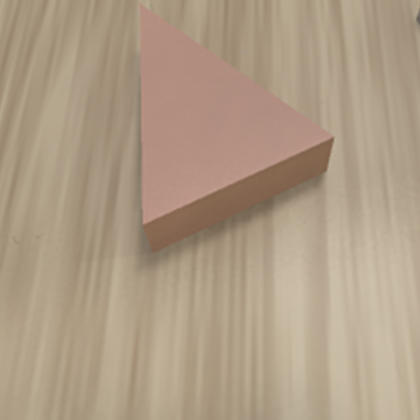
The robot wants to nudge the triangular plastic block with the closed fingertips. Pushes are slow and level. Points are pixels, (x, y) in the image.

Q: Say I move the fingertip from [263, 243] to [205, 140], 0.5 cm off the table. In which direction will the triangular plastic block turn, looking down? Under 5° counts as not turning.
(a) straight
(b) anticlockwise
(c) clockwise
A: a

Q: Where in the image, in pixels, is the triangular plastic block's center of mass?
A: [206, 132]

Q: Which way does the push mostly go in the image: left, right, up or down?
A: up
